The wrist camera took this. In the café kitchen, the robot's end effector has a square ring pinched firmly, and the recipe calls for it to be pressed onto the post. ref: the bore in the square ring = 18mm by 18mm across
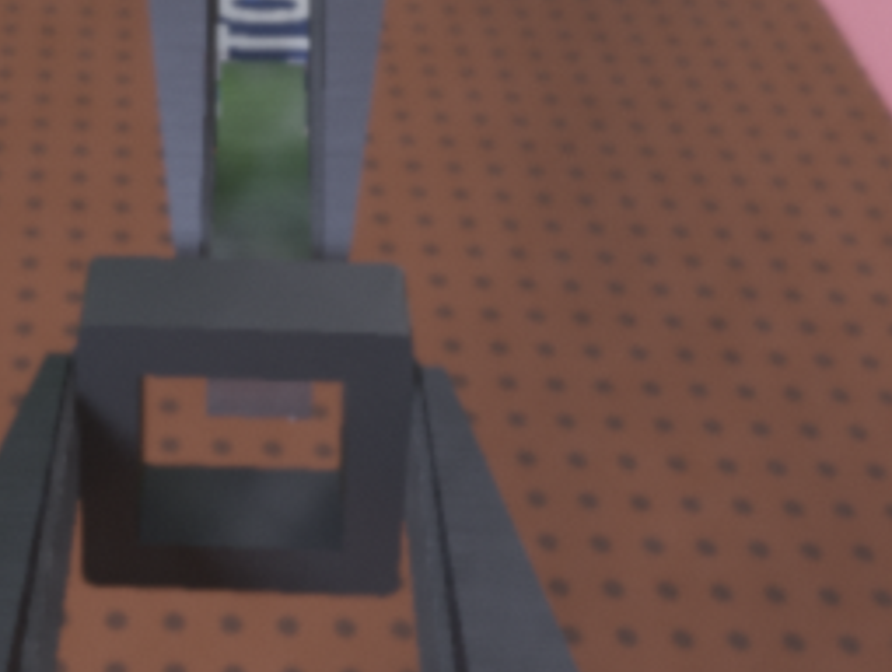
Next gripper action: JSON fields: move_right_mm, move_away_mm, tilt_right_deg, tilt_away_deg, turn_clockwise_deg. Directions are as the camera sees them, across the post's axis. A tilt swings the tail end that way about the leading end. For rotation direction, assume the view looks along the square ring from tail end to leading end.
{"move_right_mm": 1.5, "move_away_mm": -1.3, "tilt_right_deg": 0, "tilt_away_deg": 0, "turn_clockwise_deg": 0}
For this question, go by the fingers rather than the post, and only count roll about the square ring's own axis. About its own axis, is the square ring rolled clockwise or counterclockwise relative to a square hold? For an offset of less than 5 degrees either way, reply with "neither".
neither
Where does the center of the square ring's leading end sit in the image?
(243, 387)
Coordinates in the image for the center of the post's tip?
(260, 374)
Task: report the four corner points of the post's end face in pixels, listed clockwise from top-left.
(207, 328), (314, 332), (311, 419), (206, 416)
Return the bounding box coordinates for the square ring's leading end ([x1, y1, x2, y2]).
[87, 252, 406, 514]
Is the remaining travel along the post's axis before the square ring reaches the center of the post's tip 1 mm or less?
yes
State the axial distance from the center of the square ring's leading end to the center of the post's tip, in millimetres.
0.2 mm
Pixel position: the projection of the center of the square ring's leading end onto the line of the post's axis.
(259, 376)
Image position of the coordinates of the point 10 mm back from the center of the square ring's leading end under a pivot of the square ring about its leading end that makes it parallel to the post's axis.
(241, 464)
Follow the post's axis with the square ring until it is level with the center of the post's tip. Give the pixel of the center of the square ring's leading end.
(243, 385)
